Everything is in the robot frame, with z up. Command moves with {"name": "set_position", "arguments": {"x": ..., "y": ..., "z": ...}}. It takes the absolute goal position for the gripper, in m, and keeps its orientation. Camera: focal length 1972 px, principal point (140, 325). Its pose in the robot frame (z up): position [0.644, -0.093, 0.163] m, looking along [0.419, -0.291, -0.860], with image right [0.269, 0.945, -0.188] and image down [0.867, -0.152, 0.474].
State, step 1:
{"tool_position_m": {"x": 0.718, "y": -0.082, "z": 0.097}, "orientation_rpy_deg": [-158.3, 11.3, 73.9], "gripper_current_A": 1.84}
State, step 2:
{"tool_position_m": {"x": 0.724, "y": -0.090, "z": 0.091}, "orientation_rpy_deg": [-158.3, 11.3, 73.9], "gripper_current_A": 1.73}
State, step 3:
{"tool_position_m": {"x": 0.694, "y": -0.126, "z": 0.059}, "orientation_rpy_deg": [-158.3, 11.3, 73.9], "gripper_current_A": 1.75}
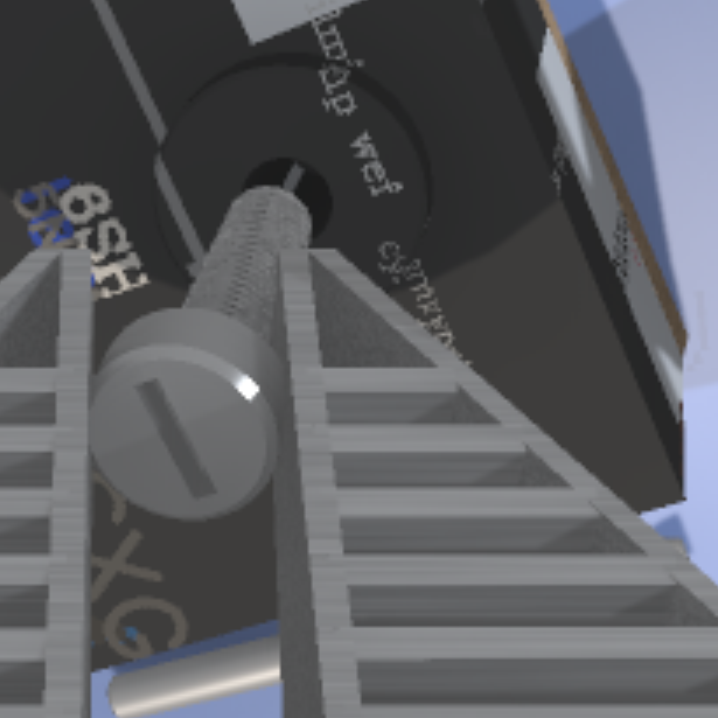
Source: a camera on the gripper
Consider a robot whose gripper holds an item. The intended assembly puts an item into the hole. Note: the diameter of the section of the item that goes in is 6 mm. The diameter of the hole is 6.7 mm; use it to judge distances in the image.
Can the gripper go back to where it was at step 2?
{"name": "set_position", "arguments": {"x": 0.724, "y": -0.090, "z": 0.091}}
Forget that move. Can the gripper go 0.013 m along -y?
{"name": "set_position", "arguments": {"x": 0.694, "y": -0.139, "z": 0.059}}
